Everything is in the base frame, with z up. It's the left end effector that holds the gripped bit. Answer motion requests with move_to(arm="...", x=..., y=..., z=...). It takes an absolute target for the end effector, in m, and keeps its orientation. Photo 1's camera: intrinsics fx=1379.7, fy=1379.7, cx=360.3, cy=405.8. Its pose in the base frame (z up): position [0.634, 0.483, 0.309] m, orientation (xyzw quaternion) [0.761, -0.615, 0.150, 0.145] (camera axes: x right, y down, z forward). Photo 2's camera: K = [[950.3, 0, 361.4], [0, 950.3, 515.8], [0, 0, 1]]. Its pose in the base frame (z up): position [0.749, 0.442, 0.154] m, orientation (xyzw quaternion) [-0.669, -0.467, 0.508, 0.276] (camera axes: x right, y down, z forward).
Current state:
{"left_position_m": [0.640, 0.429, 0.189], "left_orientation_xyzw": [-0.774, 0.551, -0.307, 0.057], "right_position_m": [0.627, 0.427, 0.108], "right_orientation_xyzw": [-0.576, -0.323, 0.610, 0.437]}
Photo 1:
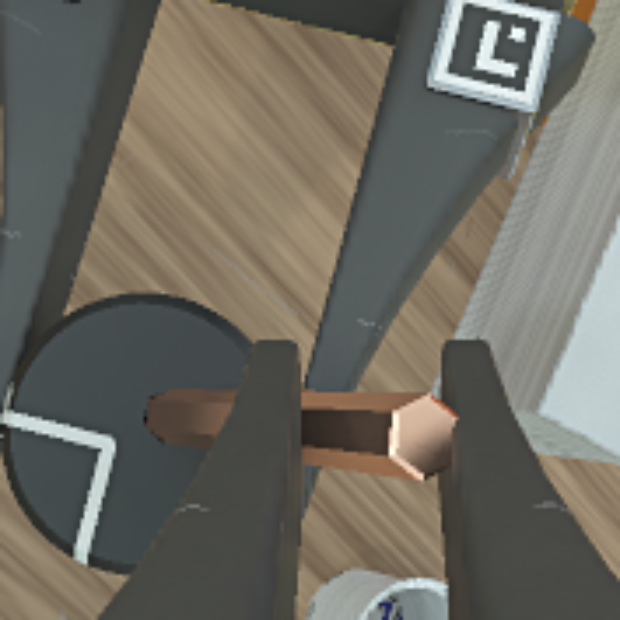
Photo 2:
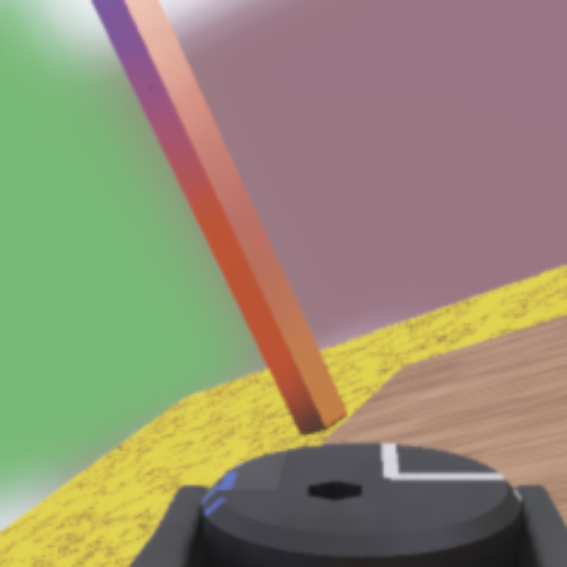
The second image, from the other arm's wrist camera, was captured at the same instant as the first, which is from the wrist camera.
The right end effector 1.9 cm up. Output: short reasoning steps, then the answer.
Now at [0.627, 0.427, 0.108]
Move by [0.000, 0.000, 0.019]
x: 0.627 + 0.000 = 0.627
y: 0.427 + 0.000 = 0.427
z: 0.108 + 0.019 = 0.127
Answer: move_to(arm="right", x=0.627, y=0.427, z=0.127)
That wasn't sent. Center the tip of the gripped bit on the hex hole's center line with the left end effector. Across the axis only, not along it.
move_to(arm="left", x=0.640, y=0.430, z=0.188)
